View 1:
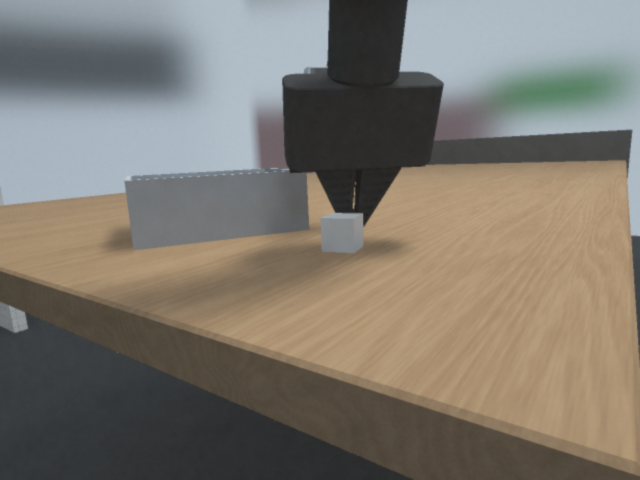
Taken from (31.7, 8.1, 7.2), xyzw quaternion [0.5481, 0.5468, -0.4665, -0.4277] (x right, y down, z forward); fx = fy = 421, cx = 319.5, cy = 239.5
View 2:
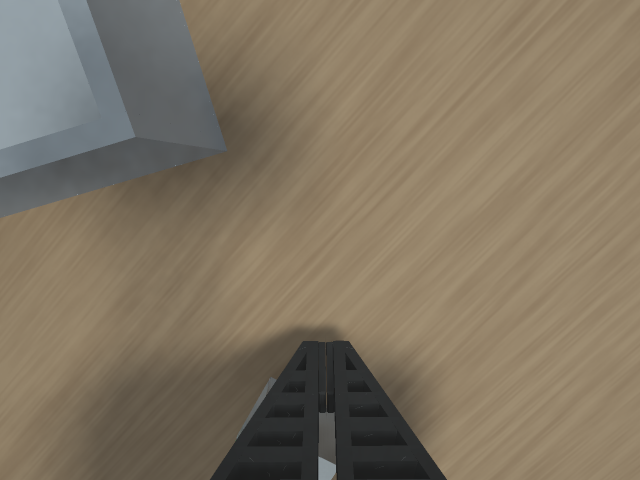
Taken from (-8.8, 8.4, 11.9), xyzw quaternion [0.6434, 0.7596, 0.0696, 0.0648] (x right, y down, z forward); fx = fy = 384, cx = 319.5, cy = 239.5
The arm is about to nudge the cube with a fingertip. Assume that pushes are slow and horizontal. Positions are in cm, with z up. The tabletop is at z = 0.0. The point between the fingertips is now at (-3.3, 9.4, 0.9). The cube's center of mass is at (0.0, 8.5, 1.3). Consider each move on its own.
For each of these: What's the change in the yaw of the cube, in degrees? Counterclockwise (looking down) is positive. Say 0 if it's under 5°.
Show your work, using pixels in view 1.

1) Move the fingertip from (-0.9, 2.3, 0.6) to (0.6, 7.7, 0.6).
Center of mass: (342, 232)
Path: (264, 241) to (332, 242)
Looking along the push, its line passes 0.8 cm right of the center of mass.
Pushing on the right turns it counterclockwise.
Answer: 64

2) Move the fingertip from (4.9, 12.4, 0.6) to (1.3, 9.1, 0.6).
Center of mass: (342, 232)
Path: (404, 254) to (350, 244)
Looking along the push, its line passes 0.5 cm left of the center of mass.
Pushing on the left turns it clockwise.
Answer: -9
